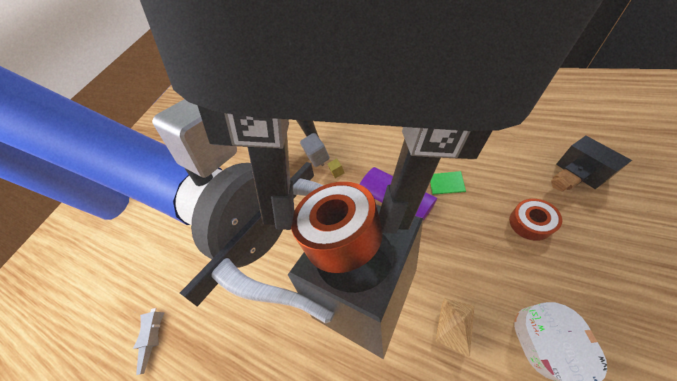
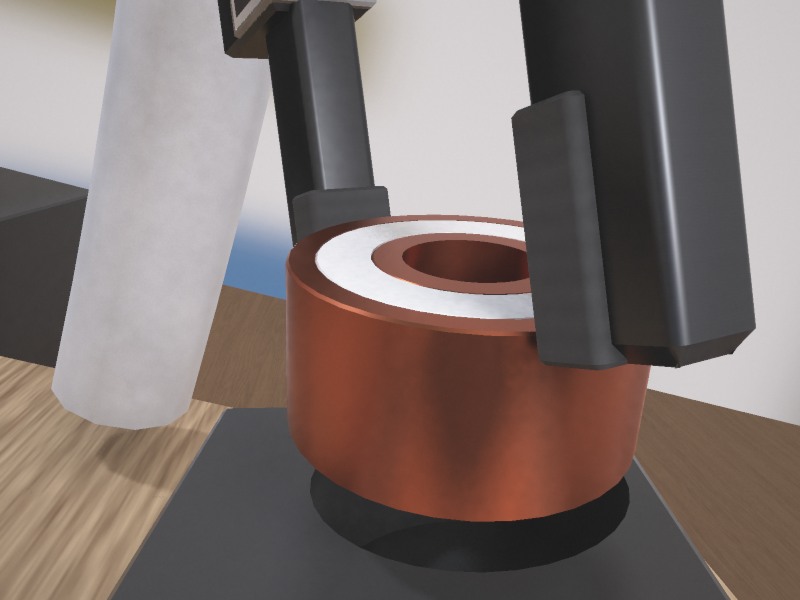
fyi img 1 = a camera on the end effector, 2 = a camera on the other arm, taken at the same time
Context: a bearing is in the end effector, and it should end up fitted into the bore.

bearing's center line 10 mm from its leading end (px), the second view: (465, 337)
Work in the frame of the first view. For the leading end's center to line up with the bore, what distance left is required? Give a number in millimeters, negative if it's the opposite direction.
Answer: -3.8
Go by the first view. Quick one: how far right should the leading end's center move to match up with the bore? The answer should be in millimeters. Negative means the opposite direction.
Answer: 3.8
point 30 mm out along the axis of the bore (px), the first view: (347, 218)
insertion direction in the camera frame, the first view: [0.14, 0.72, 0.68]
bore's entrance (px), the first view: (353, 254)
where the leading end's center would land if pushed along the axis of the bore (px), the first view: (345, 248)
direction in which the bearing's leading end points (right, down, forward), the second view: [-0.05, 0.94, 0.35]
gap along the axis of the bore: 11.9 mm
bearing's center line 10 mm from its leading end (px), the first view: (337, 224)
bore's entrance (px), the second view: (466, 476)
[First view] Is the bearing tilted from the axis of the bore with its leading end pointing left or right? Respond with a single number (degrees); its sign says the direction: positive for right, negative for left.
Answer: 7
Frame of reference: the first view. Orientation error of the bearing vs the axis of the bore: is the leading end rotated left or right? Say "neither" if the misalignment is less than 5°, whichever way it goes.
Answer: right
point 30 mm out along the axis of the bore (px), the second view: (467, 258)
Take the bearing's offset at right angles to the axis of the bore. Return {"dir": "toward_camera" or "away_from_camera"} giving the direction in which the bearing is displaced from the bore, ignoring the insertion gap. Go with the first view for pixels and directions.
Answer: {"dir": "away_from_camera"}
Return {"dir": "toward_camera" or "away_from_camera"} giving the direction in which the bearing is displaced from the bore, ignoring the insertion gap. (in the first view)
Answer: {"dir": "away_from_camera"}
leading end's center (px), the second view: (459, 412)
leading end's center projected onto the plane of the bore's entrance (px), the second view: (459, 499)
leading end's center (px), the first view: (342, 235)
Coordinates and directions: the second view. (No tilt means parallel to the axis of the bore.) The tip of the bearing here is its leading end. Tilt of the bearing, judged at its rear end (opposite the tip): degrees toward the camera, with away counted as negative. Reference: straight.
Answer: 6°
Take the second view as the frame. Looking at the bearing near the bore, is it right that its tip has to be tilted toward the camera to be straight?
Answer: Yes
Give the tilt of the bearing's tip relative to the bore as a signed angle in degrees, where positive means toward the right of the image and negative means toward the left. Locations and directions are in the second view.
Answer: -4°
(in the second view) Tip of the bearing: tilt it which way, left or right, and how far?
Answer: 4° to the right
